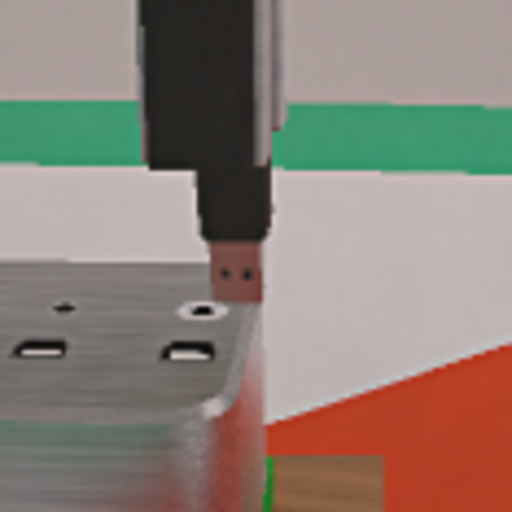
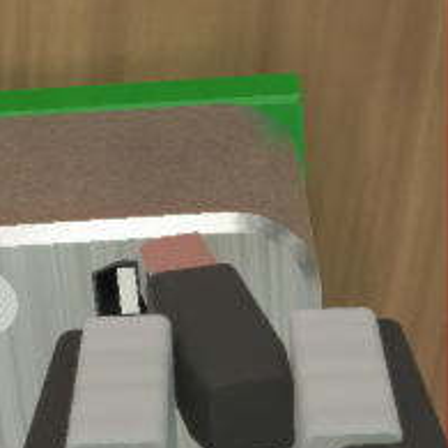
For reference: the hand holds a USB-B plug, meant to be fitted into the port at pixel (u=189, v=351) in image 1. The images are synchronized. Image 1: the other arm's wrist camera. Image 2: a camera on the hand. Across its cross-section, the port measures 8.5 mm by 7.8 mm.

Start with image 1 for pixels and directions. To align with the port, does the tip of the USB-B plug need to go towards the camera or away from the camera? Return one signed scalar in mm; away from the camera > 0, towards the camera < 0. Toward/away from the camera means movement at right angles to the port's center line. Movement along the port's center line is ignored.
7.4

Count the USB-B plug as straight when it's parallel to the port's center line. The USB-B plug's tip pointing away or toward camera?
away

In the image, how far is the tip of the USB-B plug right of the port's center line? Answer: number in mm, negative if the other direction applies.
8.7

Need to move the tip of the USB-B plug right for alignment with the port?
No

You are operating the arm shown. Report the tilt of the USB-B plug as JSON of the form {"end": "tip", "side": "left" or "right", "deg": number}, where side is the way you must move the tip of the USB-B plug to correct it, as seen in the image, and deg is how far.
{"end": "tip", "side": "left", "deg": 2.0}
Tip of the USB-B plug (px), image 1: [240, 291]
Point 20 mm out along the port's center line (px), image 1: [184, 237]
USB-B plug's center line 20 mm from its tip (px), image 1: [234, 181]
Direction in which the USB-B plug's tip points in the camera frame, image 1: [0.03, 0.85, 0.53]
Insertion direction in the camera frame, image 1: [0.01, 0.95, 0.31]
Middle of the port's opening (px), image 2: [127, 293]
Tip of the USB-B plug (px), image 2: [169, 265]
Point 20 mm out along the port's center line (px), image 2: [120, 368]
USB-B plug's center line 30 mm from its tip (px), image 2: [233, 384]
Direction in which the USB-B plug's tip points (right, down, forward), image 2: [-0.28, -0.46, 0.84]
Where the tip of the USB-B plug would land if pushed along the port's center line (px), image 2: [170, 221]
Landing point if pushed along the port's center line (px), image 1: [242, 367]

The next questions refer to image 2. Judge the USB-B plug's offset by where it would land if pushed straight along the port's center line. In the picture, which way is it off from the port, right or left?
right

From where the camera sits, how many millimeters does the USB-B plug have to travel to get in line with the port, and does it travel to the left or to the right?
4.8 mm, to the left
